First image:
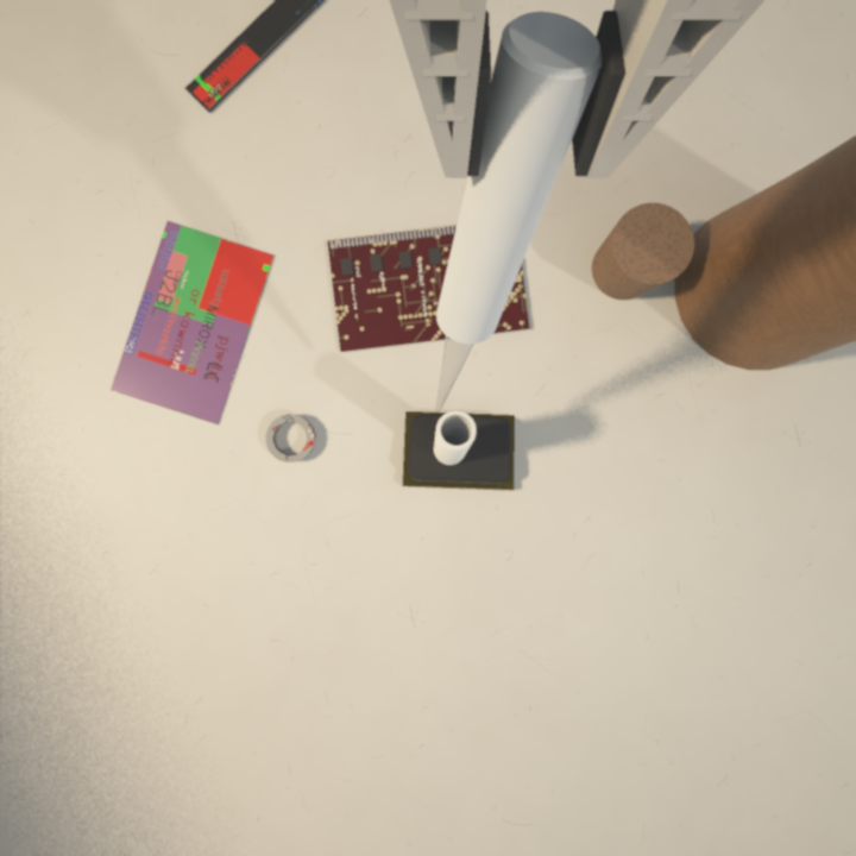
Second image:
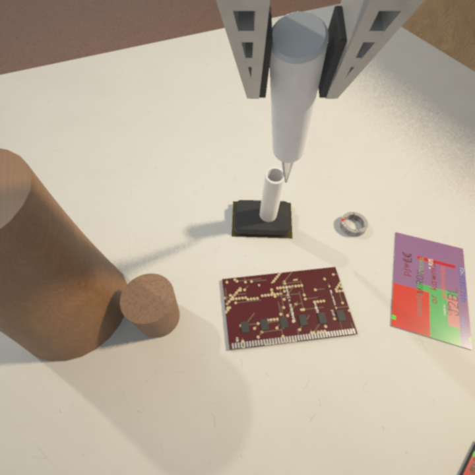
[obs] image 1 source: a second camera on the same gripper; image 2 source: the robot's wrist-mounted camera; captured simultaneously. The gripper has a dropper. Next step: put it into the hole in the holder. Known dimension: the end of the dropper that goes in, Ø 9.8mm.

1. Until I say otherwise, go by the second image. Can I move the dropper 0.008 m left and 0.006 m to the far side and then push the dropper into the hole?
No. Swing the dropper's tail end 3° right and 17° to the far side, pivoting on its leading end. Then make that move, and push it straight in.
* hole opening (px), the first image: (456, 430)
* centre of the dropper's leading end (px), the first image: (438, 408)
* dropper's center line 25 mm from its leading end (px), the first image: (449, 372)
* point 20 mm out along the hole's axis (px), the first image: (459, 420)
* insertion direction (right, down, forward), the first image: [0.00, 0.17, 0.99]
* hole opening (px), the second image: (275, 175)
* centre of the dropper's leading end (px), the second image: (286, 181)
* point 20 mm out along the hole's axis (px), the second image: (278, 156)
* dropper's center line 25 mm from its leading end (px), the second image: (287, 168)
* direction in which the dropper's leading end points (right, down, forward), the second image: [0.13, 0.16, 0.98]
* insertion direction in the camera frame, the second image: [0.00, 0.43, 0.90]
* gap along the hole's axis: 0.003 m
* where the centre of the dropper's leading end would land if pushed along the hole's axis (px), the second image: (285, 183)
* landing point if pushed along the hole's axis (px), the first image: (438, 410)
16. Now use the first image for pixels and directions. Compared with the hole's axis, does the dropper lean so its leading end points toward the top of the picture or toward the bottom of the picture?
down
